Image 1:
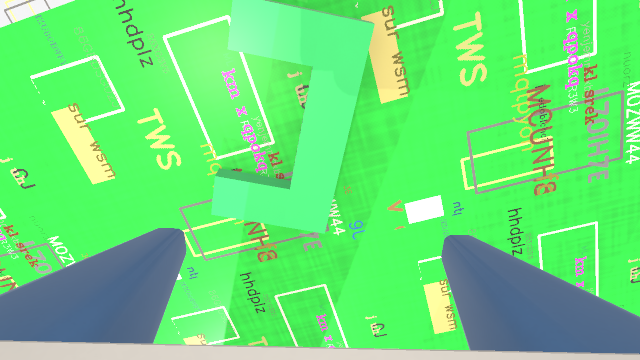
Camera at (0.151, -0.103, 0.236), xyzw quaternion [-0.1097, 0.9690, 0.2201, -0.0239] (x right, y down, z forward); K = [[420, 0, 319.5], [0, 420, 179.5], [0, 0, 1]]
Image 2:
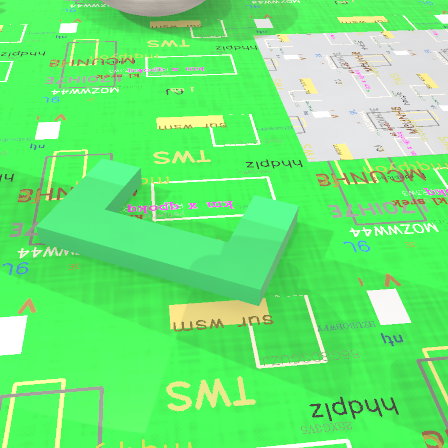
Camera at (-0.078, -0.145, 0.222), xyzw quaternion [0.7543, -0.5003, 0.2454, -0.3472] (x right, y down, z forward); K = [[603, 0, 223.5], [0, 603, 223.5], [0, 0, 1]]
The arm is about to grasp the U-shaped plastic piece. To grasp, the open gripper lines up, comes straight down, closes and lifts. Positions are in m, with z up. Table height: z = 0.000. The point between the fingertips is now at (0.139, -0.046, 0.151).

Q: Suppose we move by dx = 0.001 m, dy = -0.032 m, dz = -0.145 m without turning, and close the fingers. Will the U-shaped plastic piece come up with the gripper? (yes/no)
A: no

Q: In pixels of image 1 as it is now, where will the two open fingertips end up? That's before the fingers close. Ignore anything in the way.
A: (269, 32) and (389, 36)

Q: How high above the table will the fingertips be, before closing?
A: 0.006 m

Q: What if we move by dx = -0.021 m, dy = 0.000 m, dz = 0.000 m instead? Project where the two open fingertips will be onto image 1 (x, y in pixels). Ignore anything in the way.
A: (271, 257) and (523, 263)

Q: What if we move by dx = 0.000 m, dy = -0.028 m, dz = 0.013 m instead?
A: (178, 155) and (513, 164)
